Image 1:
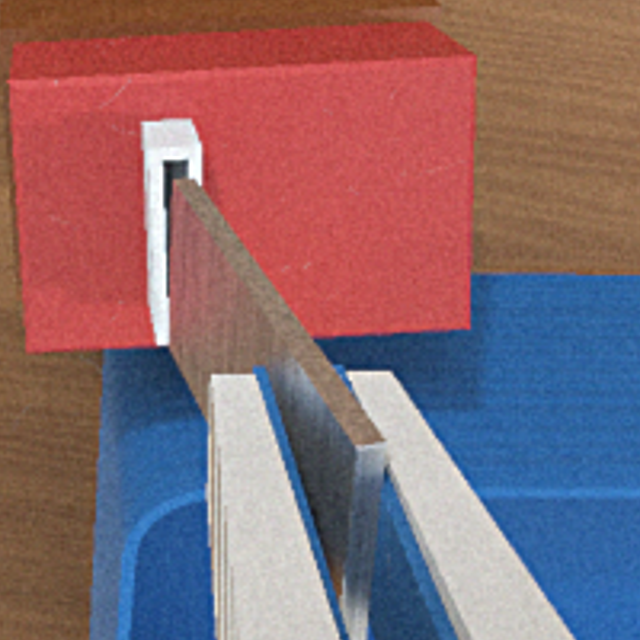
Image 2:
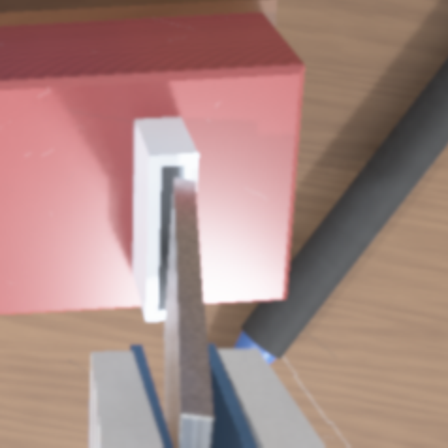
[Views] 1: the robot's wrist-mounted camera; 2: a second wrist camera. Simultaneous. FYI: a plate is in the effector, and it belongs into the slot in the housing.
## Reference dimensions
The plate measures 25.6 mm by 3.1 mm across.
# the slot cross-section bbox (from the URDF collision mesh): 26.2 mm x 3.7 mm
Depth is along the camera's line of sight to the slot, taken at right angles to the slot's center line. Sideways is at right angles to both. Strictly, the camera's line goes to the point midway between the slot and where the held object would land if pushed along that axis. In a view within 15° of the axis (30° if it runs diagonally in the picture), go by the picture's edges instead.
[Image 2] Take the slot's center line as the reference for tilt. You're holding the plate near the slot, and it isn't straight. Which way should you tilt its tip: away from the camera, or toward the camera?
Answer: toward
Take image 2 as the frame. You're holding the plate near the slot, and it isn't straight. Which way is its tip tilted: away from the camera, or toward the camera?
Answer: away
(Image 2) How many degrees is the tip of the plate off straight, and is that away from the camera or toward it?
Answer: 9.5°, away from the camera
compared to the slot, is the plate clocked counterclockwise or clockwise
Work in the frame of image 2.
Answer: clockwise
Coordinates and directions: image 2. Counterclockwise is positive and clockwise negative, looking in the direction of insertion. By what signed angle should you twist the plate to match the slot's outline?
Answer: +2.4°
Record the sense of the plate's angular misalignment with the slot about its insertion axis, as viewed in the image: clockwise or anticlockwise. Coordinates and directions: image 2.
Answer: clockwise
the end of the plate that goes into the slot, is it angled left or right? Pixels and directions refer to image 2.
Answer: right
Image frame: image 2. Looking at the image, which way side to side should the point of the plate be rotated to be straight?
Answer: Left
